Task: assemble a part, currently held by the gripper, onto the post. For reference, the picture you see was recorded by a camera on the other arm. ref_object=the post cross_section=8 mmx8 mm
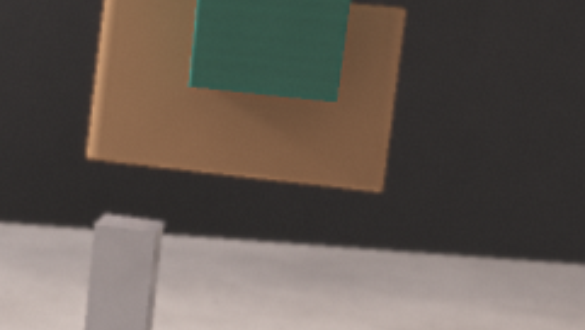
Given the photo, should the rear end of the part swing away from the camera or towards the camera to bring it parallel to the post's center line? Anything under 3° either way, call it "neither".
Towards
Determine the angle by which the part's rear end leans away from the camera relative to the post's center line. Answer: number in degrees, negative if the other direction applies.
8
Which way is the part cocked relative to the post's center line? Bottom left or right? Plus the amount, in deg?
1° left
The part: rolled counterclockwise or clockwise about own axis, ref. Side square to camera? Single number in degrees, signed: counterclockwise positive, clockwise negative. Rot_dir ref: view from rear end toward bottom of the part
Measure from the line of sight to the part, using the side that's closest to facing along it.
-3
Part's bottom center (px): (238, 175)
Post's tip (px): (129, 223)
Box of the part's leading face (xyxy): [84, 158, 382, 192]
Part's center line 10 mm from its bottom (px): (248, 97)
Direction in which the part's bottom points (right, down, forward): [-0.11, 0.99, 0.06]
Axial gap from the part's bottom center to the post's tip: 8.0 mm
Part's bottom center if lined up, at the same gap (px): (135, 163)
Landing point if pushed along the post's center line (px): (231, 236)
